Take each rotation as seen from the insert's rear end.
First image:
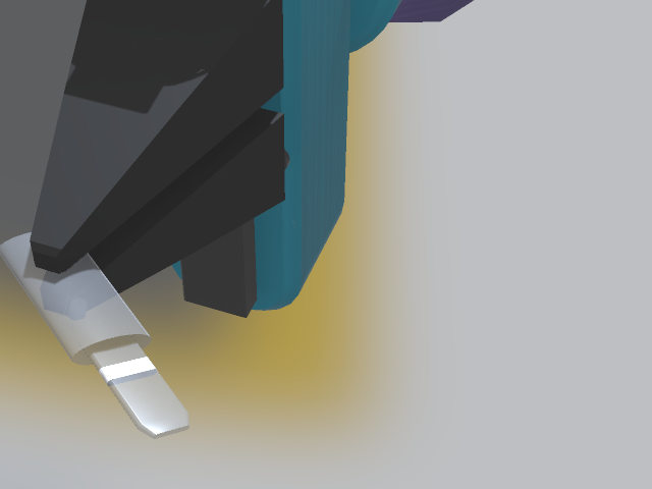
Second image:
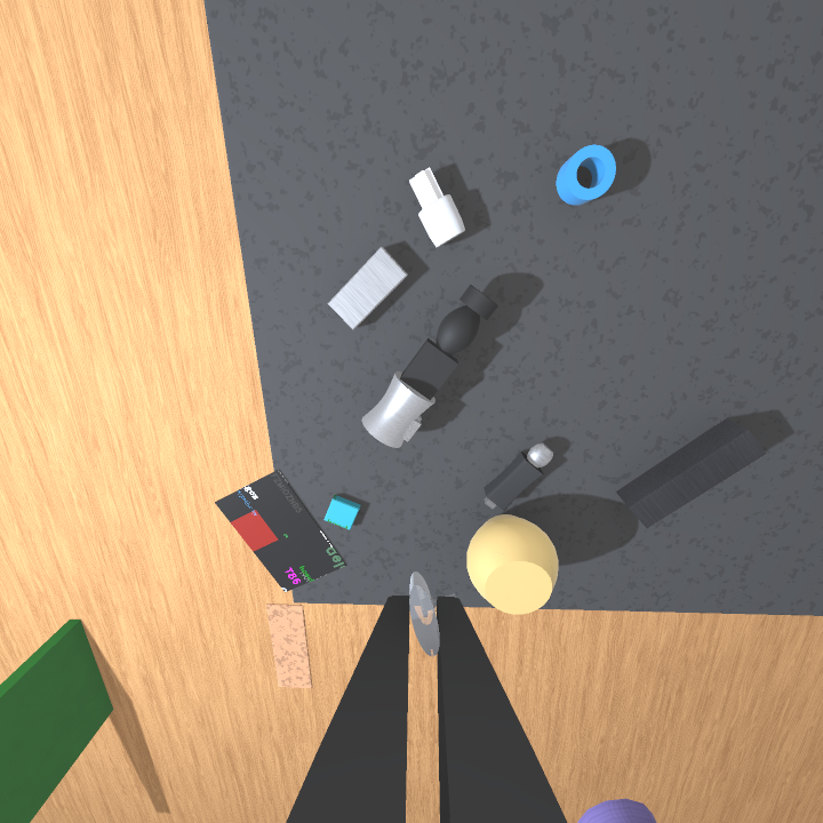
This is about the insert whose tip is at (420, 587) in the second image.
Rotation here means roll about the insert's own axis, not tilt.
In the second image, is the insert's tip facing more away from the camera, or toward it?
Away
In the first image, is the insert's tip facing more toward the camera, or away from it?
Toward
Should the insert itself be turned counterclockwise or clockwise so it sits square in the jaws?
Clockwise
